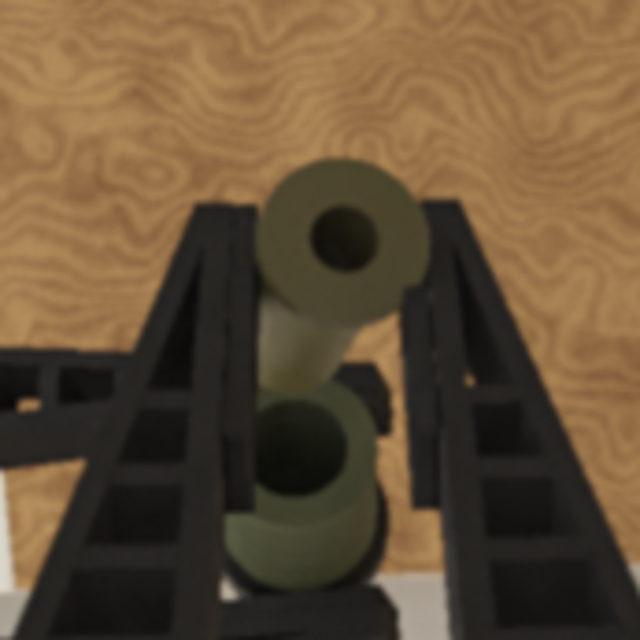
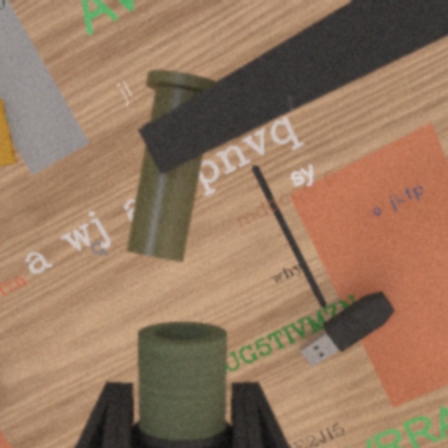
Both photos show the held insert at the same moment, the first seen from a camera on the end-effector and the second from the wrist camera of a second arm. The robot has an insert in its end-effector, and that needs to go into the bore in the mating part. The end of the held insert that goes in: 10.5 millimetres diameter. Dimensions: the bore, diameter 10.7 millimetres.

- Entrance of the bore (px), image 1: (294, 447)
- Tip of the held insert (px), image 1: (289, 339)
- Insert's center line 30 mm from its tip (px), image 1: (342, 243)
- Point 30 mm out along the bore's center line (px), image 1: (287, 311)
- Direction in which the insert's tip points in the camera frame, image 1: [-0.18, 0.32, 0.93]
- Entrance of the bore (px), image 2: (182, 332)
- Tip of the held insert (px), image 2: (154, 256)
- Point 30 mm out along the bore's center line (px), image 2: (182, 166)
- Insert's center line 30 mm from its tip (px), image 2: (186, 87)
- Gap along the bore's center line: 14.2 mm
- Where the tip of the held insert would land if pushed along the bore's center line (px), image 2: (155, 332)
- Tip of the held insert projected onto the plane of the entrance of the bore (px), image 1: (293, 402)
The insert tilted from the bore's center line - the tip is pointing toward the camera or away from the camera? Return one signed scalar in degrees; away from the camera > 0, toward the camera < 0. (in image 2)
-9
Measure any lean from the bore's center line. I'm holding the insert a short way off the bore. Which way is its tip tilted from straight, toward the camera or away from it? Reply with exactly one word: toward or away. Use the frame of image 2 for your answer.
toward
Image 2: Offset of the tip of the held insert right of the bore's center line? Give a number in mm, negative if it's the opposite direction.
-5.0
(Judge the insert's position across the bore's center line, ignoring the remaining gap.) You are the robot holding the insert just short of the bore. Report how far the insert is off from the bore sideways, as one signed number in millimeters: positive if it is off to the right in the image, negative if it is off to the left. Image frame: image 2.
-5.0 mm
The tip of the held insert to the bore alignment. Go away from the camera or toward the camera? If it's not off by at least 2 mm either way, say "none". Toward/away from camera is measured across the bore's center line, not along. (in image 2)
none
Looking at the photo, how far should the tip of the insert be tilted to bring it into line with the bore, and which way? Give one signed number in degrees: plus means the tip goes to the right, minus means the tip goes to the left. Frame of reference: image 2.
11°
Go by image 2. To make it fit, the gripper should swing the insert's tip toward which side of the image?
Right
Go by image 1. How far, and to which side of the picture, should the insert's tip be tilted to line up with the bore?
9° to the right
